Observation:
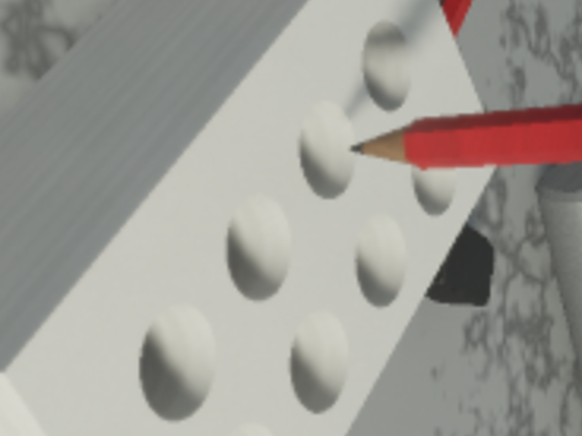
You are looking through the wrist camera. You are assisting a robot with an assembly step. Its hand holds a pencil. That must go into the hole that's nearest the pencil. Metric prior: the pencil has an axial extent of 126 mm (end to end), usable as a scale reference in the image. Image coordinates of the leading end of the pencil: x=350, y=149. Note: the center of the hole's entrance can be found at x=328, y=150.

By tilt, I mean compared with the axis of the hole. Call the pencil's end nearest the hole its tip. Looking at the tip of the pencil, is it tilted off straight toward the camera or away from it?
Away
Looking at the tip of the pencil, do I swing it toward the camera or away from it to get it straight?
Toward
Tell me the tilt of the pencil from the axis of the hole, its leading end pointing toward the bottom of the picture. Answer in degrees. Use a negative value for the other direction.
1
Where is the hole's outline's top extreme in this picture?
x=326, y=101
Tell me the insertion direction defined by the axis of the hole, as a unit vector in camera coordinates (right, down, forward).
[-0.77, 0.06, 0.63]
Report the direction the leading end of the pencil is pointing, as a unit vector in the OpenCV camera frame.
[-0.70, 0.08, 0.71]
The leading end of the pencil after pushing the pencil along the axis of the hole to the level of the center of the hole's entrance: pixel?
x=319, y=150
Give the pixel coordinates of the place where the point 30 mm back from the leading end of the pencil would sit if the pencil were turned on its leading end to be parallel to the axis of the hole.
x=548, y=141
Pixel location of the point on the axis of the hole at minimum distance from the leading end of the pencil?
x=359, y=149
